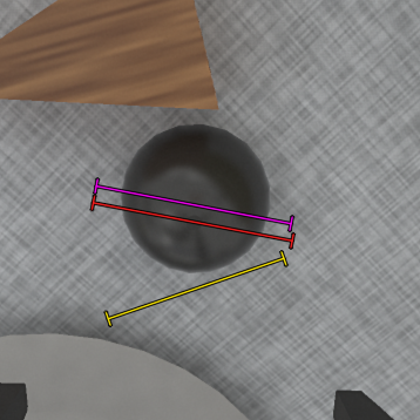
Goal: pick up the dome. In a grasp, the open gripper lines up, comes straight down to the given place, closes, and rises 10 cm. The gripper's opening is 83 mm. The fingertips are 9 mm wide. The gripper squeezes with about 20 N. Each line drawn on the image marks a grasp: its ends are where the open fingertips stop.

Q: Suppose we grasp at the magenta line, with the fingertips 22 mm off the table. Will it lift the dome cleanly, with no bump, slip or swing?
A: No
